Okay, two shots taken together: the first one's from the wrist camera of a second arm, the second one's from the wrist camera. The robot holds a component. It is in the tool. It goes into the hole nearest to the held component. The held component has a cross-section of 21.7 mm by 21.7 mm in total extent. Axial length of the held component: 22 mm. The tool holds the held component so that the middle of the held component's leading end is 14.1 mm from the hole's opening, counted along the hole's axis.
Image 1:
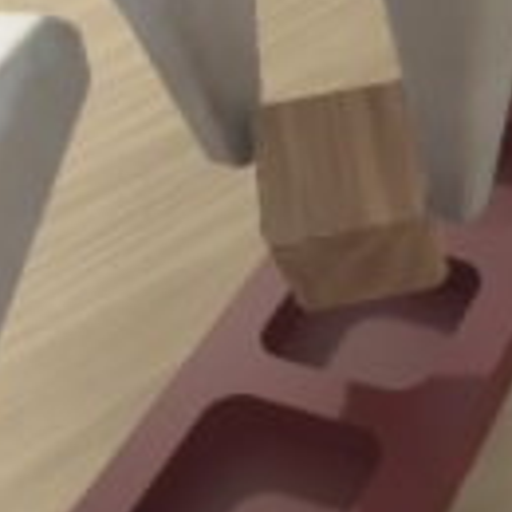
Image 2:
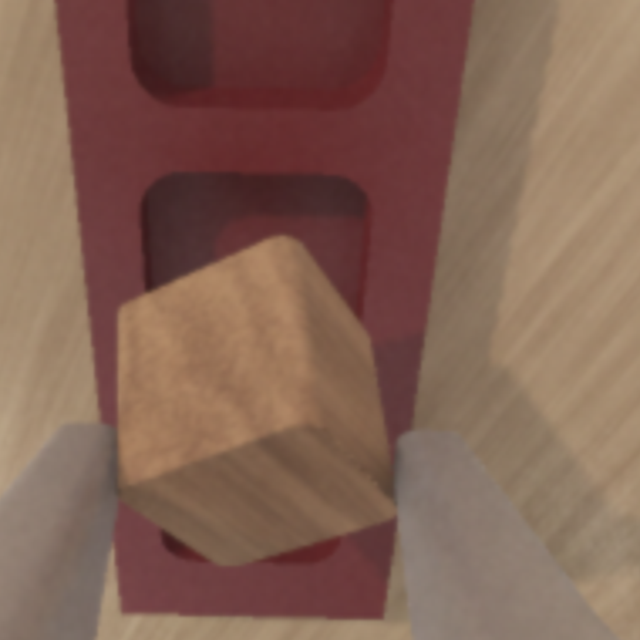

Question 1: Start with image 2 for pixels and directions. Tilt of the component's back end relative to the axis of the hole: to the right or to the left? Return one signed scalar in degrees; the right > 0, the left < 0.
6

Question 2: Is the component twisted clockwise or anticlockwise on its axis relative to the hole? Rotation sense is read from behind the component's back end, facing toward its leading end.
Anticlockwise

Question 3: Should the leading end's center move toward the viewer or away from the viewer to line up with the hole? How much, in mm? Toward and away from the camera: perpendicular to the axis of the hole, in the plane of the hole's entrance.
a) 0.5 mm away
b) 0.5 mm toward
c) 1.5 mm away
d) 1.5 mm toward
c

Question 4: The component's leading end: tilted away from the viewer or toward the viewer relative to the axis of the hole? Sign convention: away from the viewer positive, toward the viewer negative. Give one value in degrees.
-20

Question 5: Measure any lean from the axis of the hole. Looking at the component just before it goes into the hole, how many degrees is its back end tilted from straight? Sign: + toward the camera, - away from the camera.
-20°

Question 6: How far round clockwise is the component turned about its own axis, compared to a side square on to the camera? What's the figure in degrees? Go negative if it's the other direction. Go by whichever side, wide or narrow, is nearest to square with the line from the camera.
-26

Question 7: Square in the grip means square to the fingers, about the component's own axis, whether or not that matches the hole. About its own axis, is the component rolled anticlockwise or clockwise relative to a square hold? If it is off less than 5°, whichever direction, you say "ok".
Anticlockwise
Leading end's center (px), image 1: x=365, y=231
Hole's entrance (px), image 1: x=373, y=307
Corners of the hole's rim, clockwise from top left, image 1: x=334, y=227, x=492, y=267, x=417, y=397, x=246, y=349
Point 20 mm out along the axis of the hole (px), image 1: x=360, y=209
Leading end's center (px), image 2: x=248, y=328
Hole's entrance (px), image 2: x=254, y=281
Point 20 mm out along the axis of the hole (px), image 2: x=251, y=368
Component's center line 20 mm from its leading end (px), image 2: x=261, y=484
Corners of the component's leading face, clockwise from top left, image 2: x=109, y=309, x=290, y=228, x=376, y=344, x=214, y=406
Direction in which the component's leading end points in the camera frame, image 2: [-0.07, -0.85, 0.53]
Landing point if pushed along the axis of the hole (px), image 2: x=250, y=270
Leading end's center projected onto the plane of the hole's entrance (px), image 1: x=374, y=299
